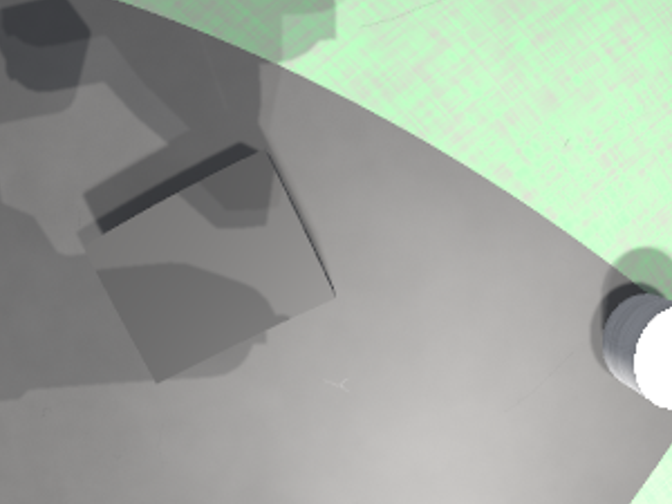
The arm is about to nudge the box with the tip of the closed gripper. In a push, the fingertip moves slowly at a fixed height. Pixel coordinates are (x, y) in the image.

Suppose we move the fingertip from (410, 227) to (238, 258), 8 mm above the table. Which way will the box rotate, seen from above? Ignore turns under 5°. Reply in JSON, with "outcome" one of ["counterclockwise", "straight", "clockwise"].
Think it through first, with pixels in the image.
In the image, it goes mostly left.
The center of mass is at (213, 265).
The push's line passes through the center of mass.
Pushing left, through the center of mass, slides it with almost no turn.
Answer: {"outcome": "straight"}
